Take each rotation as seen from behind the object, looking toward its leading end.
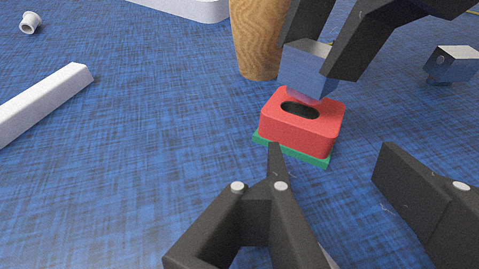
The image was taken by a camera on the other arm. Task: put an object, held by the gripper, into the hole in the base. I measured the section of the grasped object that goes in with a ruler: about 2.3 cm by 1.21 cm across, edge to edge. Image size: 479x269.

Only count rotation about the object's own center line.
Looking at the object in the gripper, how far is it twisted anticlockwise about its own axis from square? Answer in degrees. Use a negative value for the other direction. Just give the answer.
20
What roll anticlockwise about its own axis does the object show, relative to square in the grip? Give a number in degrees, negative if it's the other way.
20
